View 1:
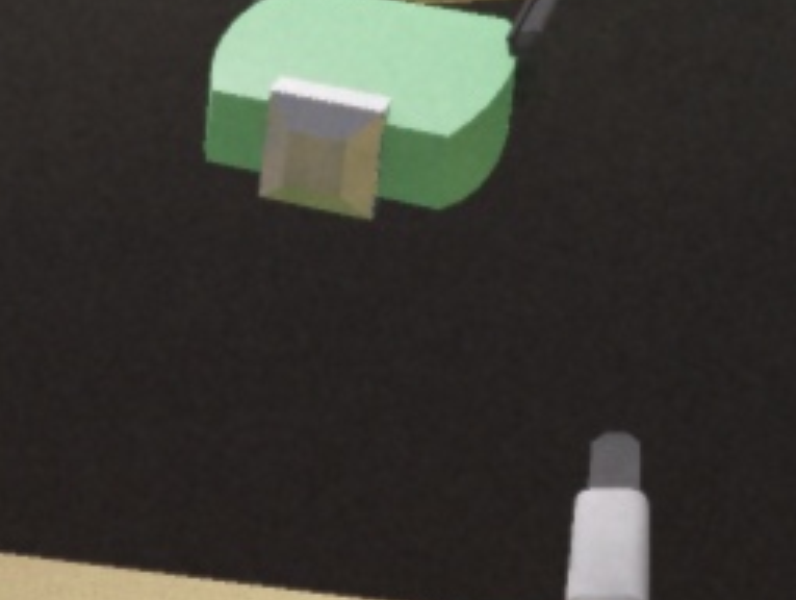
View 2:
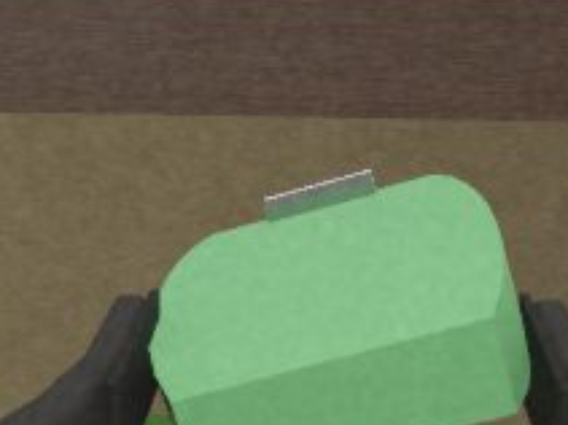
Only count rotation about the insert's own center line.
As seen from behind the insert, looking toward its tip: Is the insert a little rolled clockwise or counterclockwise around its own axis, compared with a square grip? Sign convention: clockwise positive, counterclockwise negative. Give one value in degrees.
-16
